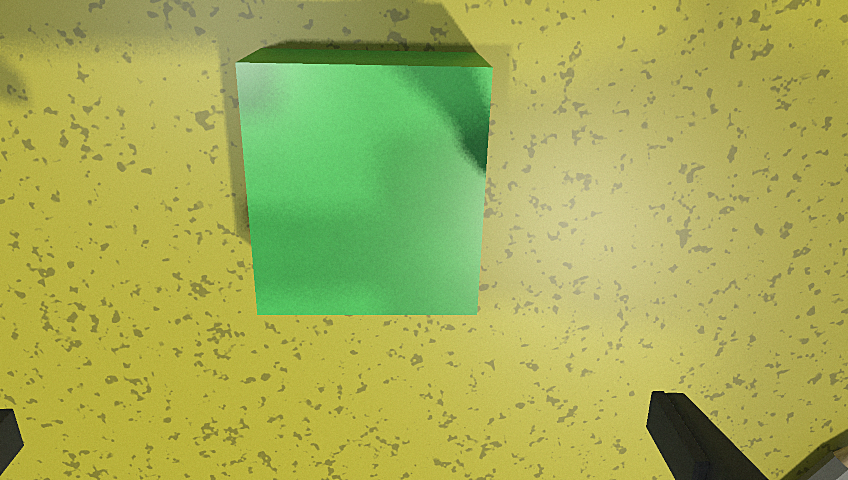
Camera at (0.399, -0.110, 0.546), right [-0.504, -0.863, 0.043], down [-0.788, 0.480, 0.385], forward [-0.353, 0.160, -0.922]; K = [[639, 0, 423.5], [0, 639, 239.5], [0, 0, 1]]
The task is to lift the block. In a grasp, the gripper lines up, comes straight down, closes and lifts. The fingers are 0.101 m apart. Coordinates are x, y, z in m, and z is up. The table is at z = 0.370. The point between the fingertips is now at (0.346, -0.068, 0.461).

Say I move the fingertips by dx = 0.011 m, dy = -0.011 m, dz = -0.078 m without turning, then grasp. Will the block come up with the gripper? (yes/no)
yes

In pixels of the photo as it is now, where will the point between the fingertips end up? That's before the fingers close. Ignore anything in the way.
(374, 184)

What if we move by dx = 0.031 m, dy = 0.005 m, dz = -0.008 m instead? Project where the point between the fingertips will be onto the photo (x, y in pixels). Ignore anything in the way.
(207, 263)

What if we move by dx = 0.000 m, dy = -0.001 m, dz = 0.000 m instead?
(343, 415)

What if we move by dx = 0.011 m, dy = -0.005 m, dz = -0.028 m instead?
(343, 274)

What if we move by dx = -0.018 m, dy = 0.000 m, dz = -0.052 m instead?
(396, 332)
